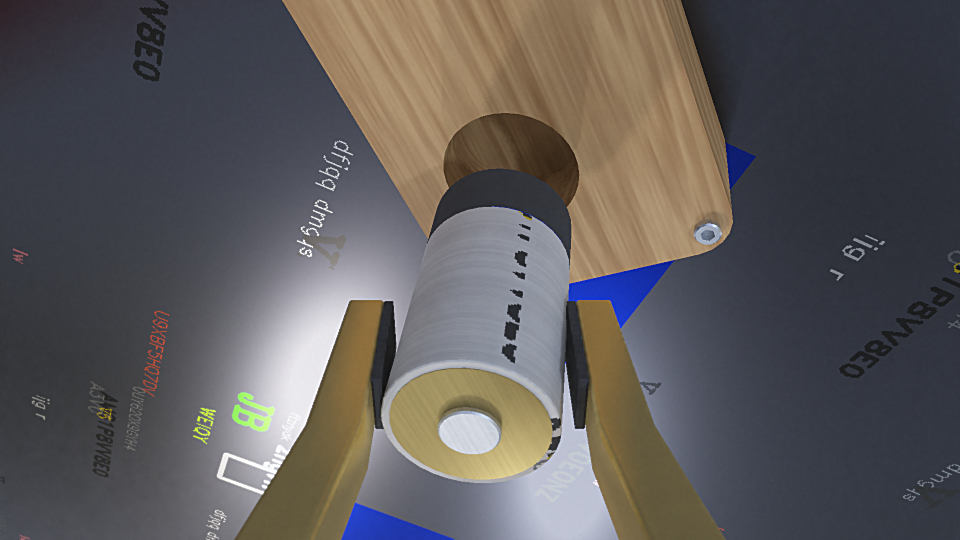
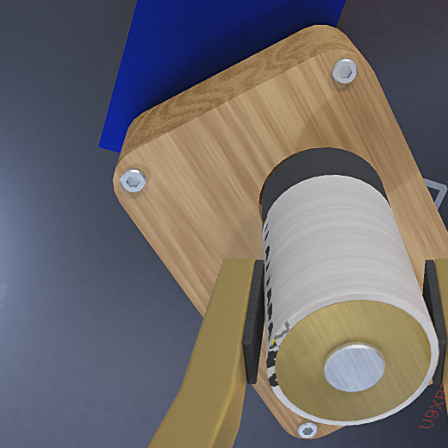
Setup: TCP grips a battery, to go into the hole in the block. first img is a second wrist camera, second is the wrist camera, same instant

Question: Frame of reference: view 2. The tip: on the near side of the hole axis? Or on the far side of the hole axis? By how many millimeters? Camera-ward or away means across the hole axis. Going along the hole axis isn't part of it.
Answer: 4.9 mm to the near side

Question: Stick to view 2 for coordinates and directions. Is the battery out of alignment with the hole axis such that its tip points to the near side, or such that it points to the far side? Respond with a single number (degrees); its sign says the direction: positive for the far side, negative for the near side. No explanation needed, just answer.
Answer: -2

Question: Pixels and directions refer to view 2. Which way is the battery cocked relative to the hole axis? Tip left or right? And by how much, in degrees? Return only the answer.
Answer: 4° right

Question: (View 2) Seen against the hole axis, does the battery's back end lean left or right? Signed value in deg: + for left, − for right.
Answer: 4

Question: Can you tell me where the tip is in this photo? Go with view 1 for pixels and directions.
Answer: (502, 226)

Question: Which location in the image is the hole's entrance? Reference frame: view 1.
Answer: (510, 173)

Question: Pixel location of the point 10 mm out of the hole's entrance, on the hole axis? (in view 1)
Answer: (502, 203)

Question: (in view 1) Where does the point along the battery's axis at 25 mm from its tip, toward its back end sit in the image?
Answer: (488, 312)

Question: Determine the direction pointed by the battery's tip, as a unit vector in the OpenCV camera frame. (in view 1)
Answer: [0.12, -0.61, 0.78]

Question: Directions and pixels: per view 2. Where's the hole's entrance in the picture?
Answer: (318, 203)

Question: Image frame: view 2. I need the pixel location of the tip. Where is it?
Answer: (323, 203)

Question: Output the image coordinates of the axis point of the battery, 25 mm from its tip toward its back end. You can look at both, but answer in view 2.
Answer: (336, 270)

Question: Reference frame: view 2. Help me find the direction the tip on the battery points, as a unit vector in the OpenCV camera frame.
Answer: [-0.12, -0.49, 0.86]

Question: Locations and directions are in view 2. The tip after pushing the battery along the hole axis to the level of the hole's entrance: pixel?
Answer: (317, 183)

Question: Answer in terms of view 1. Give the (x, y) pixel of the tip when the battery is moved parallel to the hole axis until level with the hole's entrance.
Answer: (510, 194)
